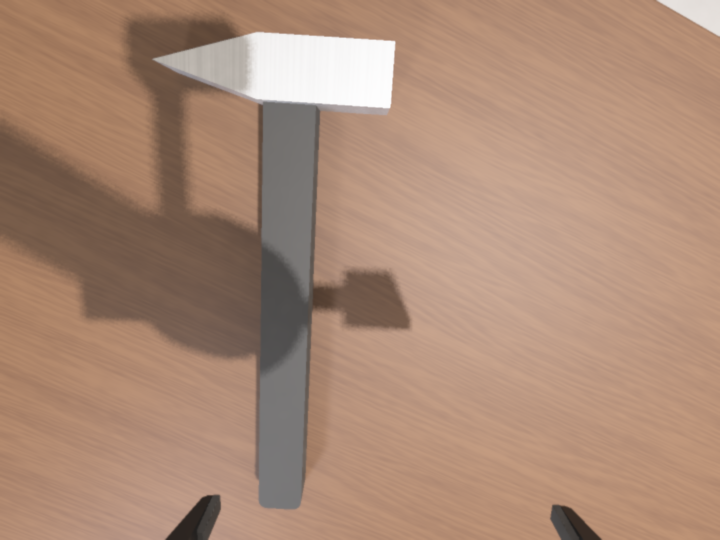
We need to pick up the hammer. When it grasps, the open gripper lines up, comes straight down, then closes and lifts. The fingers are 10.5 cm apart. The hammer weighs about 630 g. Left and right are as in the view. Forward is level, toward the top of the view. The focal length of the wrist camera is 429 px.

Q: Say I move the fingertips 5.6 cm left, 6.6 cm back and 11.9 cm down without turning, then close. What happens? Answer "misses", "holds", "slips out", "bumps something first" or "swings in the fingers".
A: swings in the fingers

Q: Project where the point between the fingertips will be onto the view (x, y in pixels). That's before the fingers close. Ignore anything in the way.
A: (285, 450)

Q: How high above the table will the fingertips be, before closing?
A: 0.7 cm
